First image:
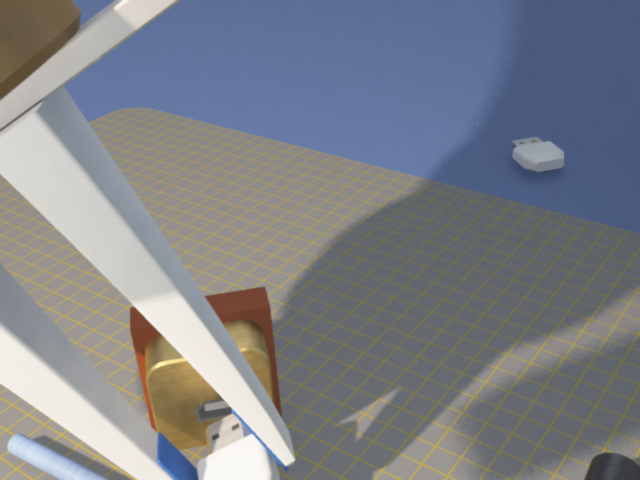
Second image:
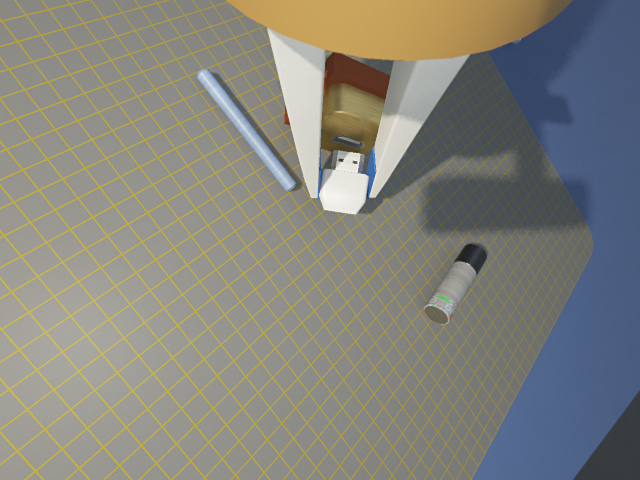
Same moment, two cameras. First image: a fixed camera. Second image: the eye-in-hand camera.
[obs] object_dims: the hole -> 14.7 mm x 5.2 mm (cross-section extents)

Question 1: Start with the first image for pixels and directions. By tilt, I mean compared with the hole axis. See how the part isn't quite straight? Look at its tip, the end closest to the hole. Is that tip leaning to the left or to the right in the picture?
Left
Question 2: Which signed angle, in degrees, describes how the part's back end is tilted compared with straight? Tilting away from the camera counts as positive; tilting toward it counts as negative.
+18°
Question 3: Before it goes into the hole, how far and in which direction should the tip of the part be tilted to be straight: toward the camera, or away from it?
18° away from the camera
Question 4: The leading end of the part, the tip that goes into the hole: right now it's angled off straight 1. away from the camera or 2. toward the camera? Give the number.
2
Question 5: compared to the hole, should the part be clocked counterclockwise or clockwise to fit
clockwise
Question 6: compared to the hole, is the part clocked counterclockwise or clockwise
counterclockwise
